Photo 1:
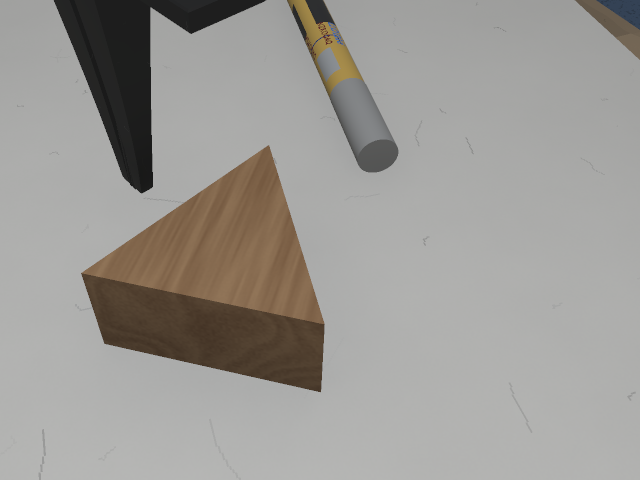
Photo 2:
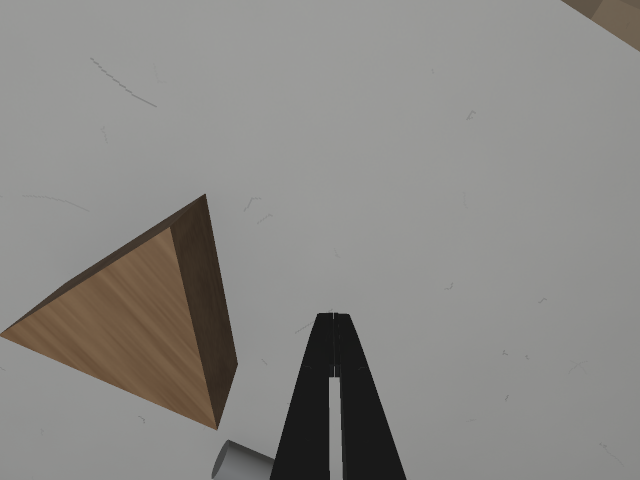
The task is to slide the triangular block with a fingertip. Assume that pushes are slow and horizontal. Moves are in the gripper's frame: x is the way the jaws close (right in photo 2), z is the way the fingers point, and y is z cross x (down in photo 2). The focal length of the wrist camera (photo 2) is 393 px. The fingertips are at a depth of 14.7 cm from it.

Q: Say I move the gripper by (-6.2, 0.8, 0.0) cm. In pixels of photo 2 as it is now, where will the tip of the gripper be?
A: (171, 330)

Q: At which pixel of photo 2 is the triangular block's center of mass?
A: (152, 309)

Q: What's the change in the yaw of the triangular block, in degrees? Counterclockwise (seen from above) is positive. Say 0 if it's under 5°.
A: -37
